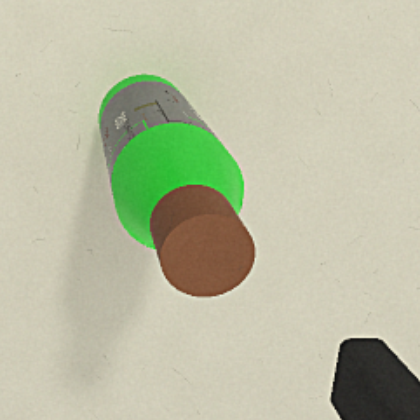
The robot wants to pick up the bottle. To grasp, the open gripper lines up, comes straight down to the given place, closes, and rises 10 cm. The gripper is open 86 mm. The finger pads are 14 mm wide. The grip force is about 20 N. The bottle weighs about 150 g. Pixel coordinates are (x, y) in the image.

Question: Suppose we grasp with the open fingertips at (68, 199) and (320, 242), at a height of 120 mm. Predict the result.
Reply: It's held firmly, and lifts cleanly.
